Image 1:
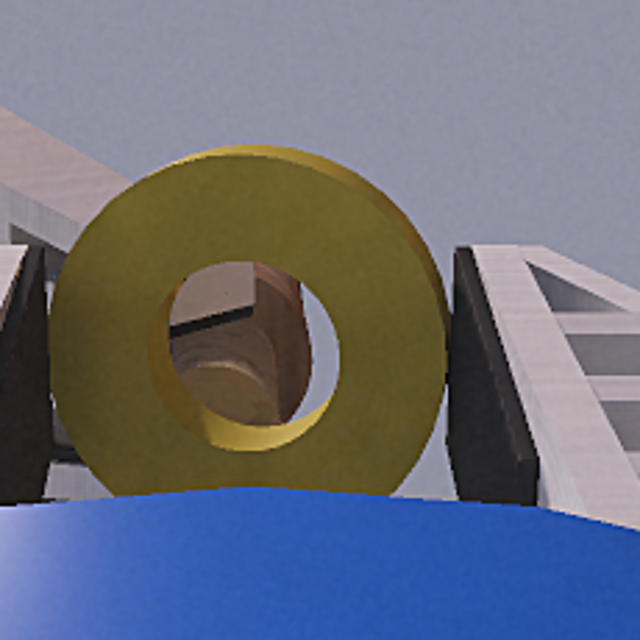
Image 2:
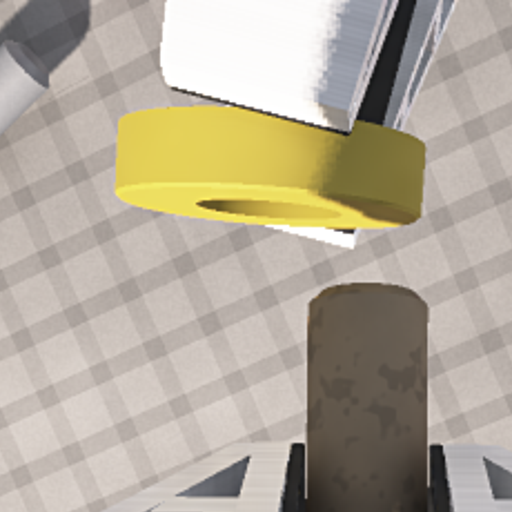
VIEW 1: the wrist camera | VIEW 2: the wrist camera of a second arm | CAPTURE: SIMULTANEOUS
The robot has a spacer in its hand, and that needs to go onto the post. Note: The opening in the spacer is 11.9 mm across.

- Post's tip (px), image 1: (212, 435)
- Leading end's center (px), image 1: (258, 337)
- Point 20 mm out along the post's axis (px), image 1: (205, 509)
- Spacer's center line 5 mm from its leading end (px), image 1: (245, 354)
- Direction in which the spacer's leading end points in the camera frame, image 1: [0.15, -0.21, 0.97]
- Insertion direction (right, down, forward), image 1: [-0.03, -0.16, 0.99]
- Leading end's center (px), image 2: (269, 209)
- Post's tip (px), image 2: (368, 294)
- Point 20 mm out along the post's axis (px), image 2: (369, 48)
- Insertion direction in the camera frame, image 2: [-0.01, 1.00, -0.08]
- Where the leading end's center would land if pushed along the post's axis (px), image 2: (268, 302)
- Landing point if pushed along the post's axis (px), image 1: (258, 319)
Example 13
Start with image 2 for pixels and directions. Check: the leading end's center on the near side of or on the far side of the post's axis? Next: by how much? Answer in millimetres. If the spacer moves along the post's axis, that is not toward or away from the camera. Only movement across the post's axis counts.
3 mm to the far side
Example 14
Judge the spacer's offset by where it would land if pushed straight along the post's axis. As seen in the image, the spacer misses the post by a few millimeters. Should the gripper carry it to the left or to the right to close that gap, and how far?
To the right, 8 mm
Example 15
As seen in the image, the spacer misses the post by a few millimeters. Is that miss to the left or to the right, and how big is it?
To the left, 8 mm
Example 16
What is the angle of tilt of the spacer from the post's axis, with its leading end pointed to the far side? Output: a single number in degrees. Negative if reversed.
10
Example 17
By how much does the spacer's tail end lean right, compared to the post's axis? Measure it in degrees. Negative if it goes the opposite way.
3
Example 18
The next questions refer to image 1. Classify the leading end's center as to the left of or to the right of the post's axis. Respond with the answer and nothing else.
Right
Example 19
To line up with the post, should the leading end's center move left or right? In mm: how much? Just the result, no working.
3 mm left
